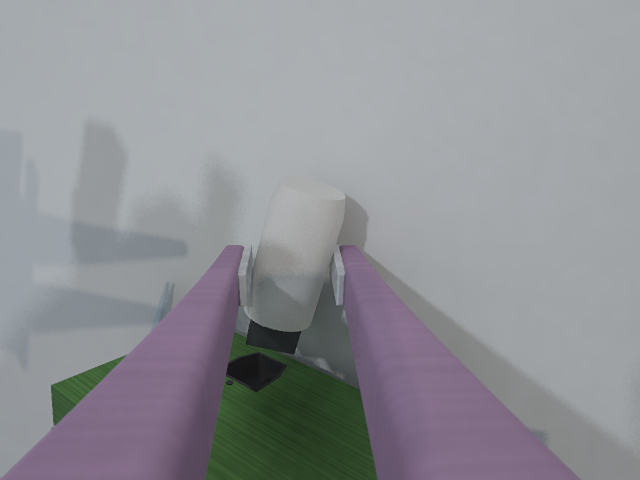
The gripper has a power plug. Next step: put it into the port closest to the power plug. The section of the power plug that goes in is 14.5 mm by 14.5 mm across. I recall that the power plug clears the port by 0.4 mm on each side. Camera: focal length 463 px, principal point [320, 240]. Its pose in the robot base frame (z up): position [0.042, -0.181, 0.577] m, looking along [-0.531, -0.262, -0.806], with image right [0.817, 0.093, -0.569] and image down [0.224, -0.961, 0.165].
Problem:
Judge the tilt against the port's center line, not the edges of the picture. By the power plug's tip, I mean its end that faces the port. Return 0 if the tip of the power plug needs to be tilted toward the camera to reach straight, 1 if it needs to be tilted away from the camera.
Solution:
0
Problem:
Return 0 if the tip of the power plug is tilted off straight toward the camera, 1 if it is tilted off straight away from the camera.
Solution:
1
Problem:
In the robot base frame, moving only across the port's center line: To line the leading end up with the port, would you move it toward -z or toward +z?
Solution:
+z
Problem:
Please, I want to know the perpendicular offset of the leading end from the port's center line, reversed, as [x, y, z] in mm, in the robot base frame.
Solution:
[-1.8, 0.0, 4.6]
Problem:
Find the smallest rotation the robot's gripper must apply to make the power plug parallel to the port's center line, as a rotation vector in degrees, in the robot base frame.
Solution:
[1, 0, 12]
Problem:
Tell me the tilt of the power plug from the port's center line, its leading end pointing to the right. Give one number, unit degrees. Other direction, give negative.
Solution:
-10
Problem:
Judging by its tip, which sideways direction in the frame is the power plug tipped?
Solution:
Left
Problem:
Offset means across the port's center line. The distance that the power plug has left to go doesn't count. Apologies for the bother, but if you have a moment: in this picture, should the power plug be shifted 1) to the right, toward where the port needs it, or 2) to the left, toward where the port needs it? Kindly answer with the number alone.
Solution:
2
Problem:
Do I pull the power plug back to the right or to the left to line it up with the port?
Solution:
left
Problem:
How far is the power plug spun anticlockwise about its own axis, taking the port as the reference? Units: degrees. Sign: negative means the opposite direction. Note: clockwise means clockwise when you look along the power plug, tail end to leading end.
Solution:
38
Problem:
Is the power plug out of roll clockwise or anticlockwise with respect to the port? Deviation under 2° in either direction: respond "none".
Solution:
Anticlockwise
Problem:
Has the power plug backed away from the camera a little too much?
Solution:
Yes
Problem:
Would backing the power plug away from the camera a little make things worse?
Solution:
Yes
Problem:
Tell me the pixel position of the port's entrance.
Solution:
[254, 369]
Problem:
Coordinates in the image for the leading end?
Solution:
[271, 335]
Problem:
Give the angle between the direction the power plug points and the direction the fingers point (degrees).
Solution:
89
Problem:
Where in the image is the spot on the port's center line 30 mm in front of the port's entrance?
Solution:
[260, 276]
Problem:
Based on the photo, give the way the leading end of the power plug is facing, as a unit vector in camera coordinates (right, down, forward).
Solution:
[-0.27, 0.90, 0.34]
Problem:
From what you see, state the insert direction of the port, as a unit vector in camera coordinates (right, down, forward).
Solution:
[-0.09, 0.96, 0.26]
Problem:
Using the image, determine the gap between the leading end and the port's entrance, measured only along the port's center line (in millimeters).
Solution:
10.1
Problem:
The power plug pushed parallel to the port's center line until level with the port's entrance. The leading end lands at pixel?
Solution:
[269, 365]
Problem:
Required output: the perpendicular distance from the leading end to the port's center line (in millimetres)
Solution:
5.0
